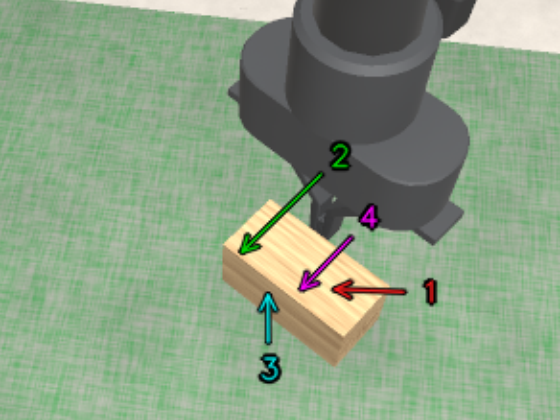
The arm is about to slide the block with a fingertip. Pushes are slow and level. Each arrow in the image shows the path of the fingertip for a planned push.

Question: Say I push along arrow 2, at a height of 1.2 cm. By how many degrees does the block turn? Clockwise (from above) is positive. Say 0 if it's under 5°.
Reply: -31
